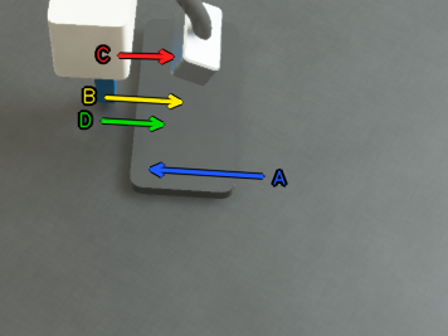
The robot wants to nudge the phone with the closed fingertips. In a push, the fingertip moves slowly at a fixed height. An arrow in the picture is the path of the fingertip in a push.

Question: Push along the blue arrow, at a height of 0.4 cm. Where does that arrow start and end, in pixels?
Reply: From (262, 176) to (151, 169)

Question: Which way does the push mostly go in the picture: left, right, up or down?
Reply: left

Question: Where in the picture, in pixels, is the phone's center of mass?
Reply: (187, 103)

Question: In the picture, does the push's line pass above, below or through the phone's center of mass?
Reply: Below it

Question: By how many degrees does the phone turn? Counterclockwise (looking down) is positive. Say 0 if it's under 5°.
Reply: -35
